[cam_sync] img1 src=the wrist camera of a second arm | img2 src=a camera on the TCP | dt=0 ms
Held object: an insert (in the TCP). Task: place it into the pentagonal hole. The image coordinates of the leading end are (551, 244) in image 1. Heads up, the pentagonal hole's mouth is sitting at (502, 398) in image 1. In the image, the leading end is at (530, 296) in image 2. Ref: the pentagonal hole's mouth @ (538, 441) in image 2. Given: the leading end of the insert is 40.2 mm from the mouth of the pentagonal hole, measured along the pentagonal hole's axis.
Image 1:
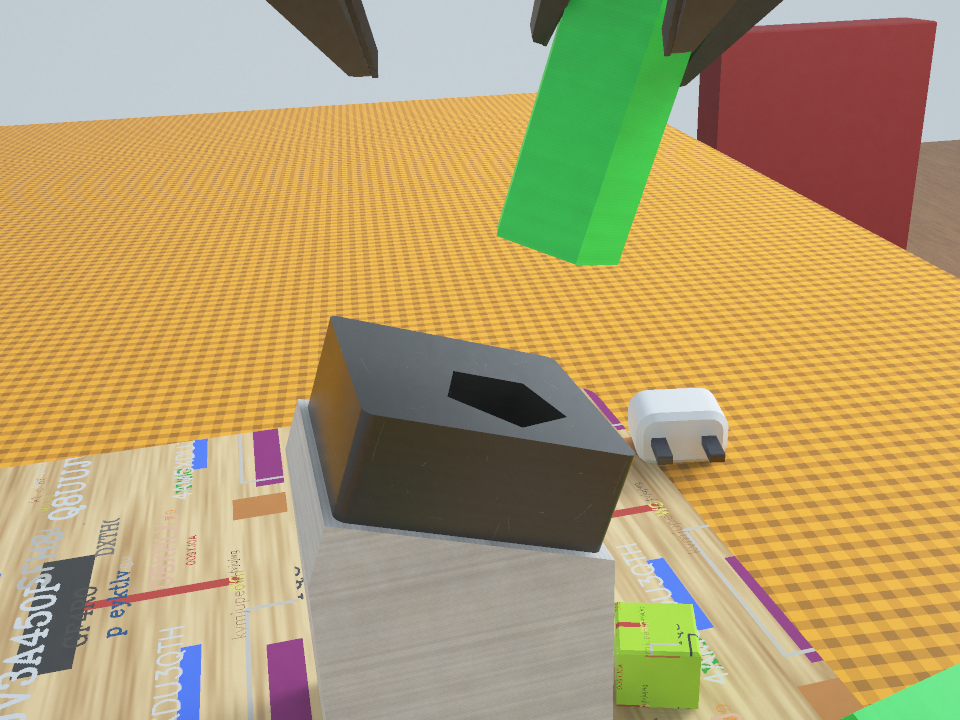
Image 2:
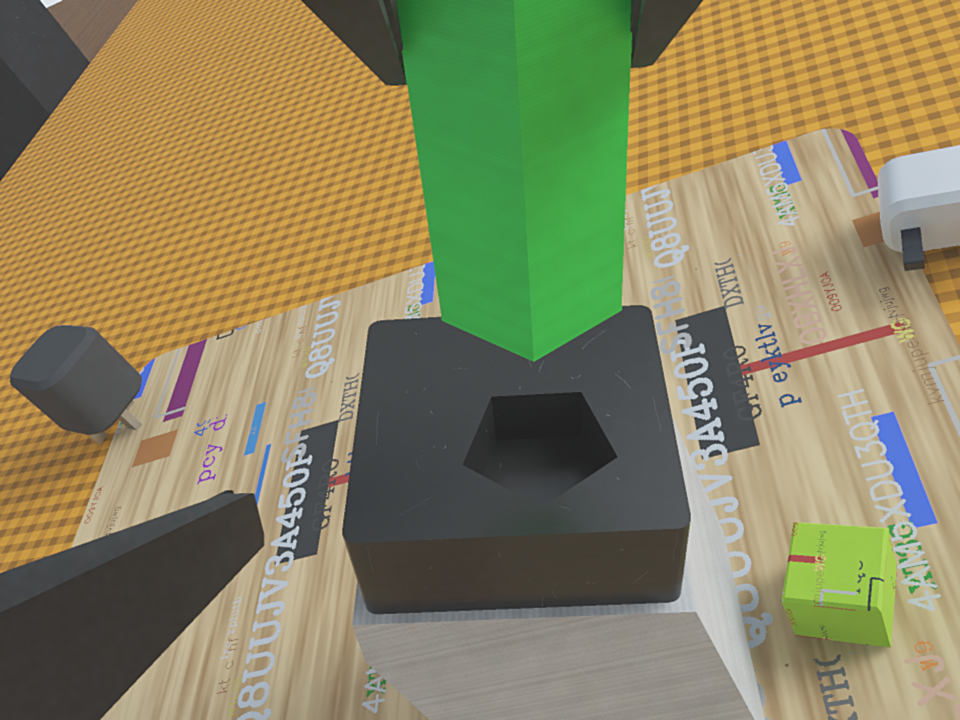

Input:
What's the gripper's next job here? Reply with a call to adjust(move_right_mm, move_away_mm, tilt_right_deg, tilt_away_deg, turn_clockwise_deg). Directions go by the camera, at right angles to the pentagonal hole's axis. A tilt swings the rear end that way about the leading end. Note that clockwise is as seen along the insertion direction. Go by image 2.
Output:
adjust(0.0, 0.0, 0, 0, 0)
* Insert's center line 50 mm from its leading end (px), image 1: (620, 29)
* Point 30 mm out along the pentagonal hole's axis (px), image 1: (538, 285)
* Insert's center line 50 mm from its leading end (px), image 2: (515, 27)
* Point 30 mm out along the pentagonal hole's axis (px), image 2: (532, 337)
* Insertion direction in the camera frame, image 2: [0.08, 0.71, 0.70]
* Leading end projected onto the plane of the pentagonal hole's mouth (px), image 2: (538, 441)
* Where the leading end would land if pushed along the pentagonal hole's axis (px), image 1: (502, 398)
